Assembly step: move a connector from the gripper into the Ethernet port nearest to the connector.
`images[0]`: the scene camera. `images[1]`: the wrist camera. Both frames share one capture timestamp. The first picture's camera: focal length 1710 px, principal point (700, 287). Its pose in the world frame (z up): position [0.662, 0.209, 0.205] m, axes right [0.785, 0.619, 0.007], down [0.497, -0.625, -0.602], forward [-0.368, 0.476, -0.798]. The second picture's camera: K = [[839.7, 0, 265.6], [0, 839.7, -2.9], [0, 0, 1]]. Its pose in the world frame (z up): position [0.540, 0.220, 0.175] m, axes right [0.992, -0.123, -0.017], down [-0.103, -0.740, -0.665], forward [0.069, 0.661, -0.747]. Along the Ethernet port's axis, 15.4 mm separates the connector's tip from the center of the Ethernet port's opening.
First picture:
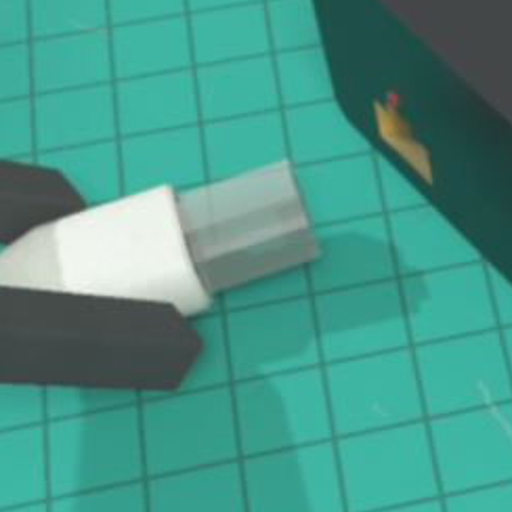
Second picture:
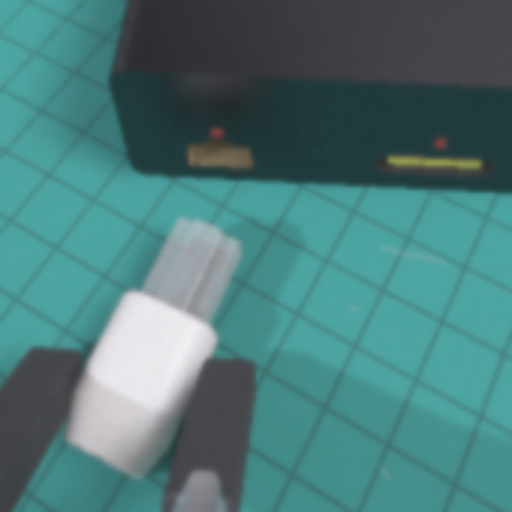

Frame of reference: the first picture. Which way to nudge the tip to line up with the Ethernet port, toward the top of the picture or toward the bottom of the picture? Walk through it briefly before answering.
Tip at (305, 206), Ethernet port at (403, 142)
Gap along the axis ≈ 15.4 mm
Pushed straight in, it lands at (404, 148)
Its miss has a component of 5.5 px toward the bottom of the picture
Scale that way ≈ 7.67 px/mm
Offset = 5.5 / 7.67 = 0.7 mm
So: up
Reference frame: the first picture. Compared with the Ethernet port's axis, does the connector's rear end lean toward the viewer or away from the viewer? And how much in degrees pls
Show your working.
If it were straight, the connector would be seen about 76° from end-on
It's seen about 93° from end-on
Its rear end leans 93 - 76 = 17° away from the viewer, so its tip points toward the viewer
So: away, 17°
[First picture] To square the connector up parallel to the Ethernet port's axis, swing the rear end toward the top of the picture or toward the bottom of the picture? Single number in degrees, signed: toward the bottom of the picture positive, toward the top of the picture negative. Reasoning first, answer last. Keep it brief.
Tip at (305, 206)
30 mm back along its center line: (76, 283)
If it were straight, that would be at (97, 330)
The difference has a component of 52.0 px toward the top of the picture
At about 8.19 px/mm, that's 52.0 / 8.19 = 6.3 mm
Its rear end leans asin(6.3 / 30) = 12° that way, so its tip points toward the bottom of the picture
So: 12
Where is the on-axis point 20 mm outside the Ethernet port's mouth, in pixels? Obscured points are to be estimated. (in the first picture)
(273, 219)
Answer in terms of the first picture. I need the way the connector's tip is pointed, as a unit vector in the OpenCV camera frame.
[0.93, -0.33, 0.15]
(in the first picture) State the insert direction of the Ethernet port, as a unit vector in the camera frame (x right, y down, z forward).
[0.76, -0.52, 0.40]
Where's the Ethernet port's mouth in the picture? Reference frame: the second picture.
(219, 156)
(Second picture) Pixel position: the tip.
(211, 235)
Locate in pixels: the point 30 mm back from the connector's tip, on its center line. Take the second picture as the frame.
(128, 403)
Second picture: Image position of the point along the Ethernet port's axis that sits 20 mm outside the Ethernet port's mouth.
(208, 256)
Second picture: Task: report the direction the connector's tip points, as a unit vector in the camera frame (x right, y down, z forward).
[0.40, -0.74, 0.53]
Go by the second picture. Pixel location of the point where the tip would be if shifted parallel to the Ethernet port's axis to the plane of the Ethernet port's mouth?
(220, 159)
